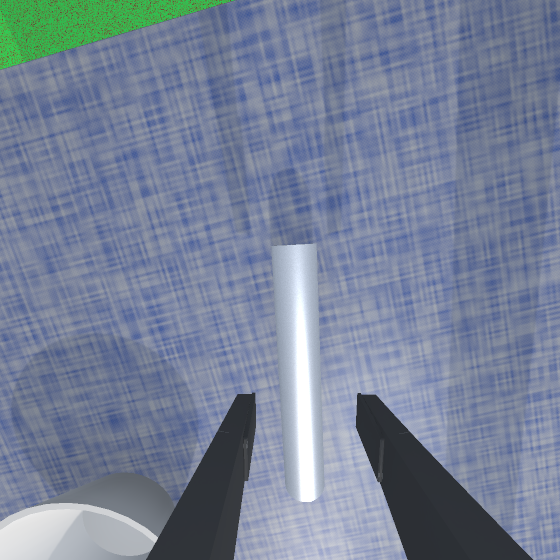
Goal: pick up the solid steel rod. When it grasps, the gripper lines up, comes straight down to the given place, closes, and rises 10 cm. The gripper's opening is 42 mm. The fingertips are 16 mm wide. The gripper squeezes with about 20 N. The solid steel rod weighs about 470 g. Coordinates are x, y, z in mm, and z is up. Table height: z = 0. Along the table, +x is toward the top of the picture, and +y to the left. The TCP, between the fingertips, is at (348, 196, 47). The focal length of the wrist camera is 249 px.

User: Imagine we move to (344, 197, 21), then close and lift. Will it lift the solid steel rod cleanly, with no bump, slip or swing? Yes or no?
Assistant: No
